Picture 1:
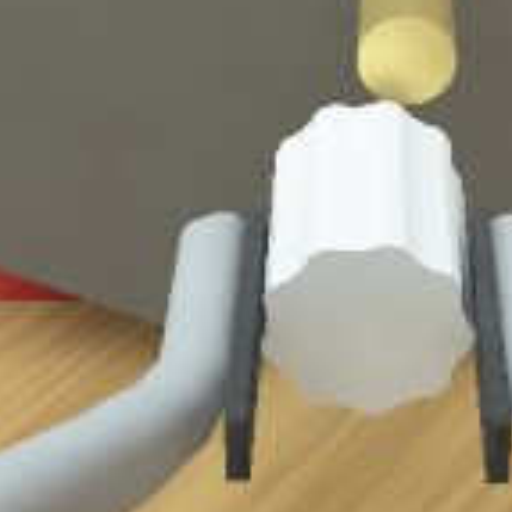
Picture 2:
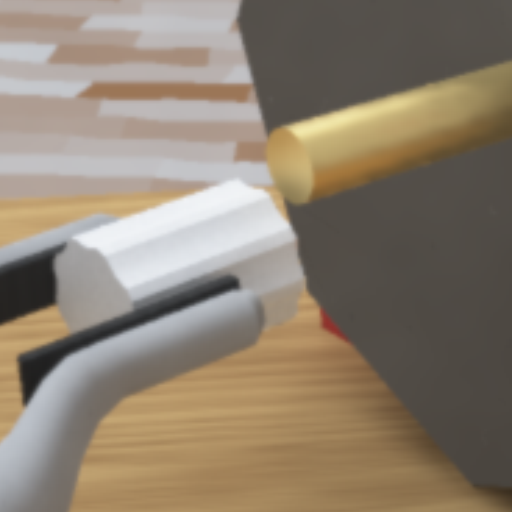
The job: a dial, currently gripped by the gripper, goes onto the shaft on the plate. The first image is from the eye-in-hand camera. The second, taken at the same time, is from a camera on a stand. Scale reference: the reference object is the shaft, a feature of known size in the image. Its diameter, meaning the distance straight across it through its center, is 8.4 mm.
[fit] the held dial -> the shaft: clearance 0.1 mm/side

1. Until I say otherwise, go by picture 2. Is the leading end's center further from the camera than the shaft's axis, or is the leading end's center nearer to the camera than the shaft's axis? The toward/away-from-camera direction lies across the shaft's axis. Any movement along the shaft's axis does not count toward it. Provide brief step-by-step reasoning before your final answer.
Picture 2: leading end at (260, 251), shaft at (289, 166)
Picture 1: leading end at (366, 179), shaft at (406, 61)
Let g be the gap along the axis, d the offset away from picture 2's camera, and s the offset downward in picture 2
s ≈ 7.8 mm
In picture 2 it looks 5.7 mm out along the axis: 0.85 g + 0.53 d - 0.01 s = 5.7
In picture 1 it looks -3.6 mm across the axis (right is positive): -0.89 d + 0.46 s = -3.6
Solving: g = 1.8 mm, d = 8.1 mm
=> Further
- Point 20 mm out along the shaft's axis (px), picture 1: (407, 183)
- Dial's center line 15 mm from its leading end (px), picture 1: (366, 283)
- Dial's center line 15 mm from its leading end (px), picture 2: (145, 295)
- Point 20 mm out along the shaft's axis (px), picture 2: (128, 214)
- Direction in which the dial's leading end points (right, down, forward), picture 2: [0.74, -0.33, 0.59]
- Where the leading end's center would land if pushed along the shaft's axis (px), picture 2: (273, 247)
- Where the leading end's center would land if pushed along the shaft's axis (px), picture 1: (366, 169)

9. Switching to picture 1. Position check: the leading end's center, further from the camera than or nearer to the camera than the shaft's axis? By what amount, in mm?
Further, 10.8 mm
